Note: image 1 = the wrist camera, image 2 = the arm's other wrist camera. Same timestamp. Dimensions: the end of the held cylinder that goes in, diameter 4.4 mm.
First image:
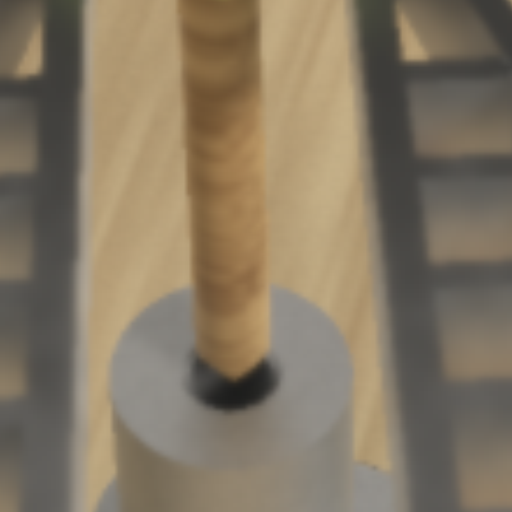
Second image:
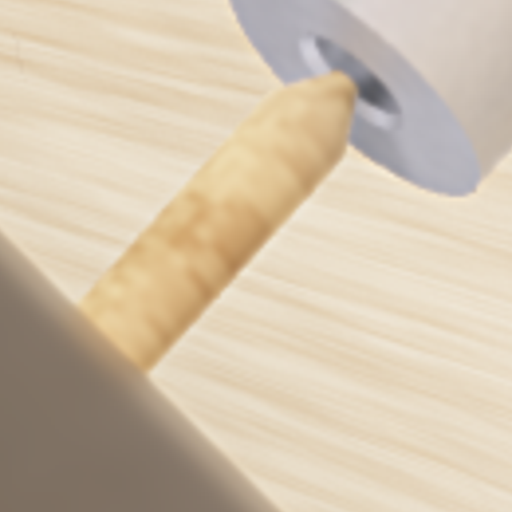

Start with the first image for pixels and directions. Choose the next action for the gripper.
It's lined up and straight, so guide it straight in.
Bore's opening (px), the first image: [230, 372]
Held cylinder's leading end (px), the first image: [233, 369]
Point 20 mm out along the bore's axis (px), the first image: [221, 140]
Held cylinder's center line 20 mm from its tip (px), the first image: [224, 137]
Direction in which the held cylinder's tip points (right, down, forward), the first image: [0.03, 0.73, 0.69]
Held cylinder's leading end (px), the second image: [345, 82]
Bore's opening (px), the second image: [351, 82]
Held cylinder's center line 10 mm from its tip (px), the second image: [194, 249]
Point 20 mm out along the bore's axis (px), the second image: [47, 418]
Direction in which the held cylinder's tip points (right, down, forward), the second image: [0.67, -0.74, 0.08]
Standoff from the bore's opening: 0.2 mm
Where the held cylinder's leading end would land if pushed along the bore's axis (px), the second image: [348, 79]
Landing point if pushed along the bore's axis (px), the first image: [233, 370]
